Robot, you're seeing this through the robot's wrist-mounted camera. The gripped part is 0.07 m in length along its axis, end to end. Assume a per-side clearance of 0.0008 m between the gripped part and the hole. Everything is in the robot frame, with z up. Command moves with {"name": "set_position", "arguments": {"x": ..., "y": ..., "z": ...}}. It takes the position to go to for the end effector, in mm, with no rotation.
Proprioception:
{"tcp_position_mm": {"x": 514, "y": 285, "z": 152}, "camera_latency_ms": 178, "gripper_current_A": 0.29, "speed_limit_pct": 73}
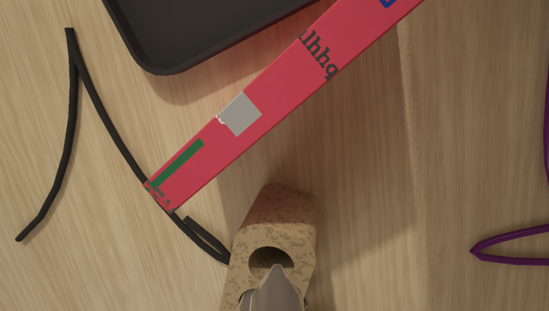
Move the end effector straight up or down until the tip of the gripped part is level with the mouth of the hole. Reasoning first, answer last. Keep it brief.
Now at {"x": 514, "y": 285, "z": 152}
Move by {"x": 0, "y": 0, "z": -6}
x: 514 + 0 = 514
y: 285 + 0 = 285
z: 152 - 6 = 146
Answer: {"name": "set_position", "arguments": {"x": 514, "y": 285, "z": 146}}
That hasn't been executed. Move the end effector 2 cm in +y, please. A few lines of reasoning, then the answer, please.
Now at {"x": 514, "y": 285, "z": 152}
Move by {"x": 0, "y": 20, "z": 0}
x: 514 + 0 = 514
y: 285 + 20 = 305
z: 152 + 0 = 152
Answer: {"name": "set_position", "arguments": {"x": 514, "y": 305, "z": 152}}
